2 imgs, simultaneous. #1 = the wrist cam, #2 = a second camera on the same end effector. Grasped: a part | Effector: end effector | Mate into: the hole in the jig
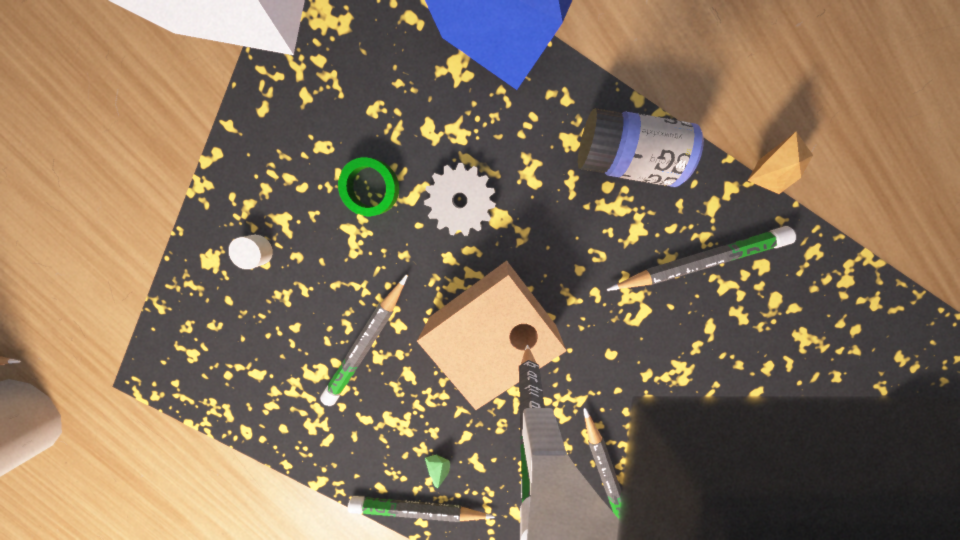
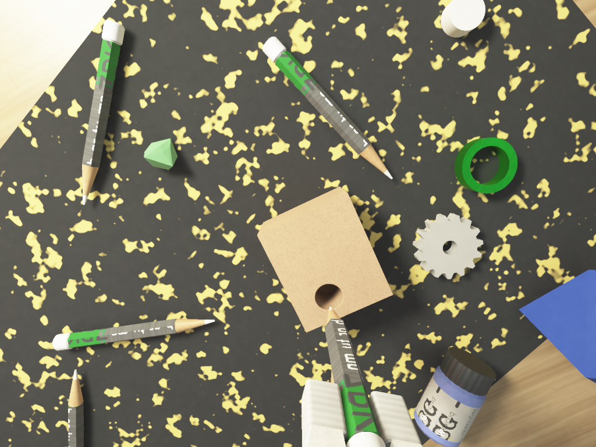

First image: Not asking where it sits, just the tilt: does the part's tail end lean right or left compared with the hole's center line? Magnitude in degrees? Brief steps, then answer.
Leading end at (527, 346)
30 mm back along its center line: (530, 380)
If it were straight, that would be at (533, 379)
The difference has a component of 3.5 px left
At about 2.61 px/mm, that's 3.5 / 2.61 = 1.3 mm
Its tail end leans asin(1.3 / 30) = 2° that way, so its leading end points right
Final answer: Left, 2 degrees

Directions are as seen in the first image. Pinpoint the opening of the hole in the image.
(523, 336)

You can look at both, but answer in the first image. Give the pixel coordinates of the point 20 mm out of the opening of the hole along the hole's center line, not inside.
(527, 355)

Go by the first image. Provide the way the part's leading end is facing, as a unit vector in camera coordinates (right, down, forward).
[0.09, -0.25, 0.96]

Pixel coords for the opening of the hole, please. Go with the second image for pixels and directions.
(329, 297)

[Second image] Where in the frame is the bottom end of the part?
(330, 307)

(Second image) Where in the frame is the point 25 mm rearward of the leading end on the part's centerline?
(336, 331)

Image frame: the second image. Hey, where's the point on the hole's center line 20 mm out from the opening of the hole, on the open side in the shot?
(332, 314)

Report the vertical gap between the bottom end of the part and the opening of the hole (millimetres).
10.4 mm

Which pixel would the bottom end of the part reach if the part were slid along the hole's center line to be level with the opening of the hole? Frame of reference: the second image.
(328, 298)

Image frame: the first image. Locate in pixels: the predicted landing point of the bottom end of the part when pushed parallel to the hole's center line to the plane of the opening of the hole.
(525, 336)

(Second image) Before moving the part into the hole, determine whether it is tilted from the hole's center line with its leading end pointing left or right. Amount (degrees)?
Left, 1 degree

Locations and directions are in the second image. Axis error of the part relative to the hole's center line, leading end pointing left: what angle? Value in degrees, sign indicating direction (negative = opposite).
1
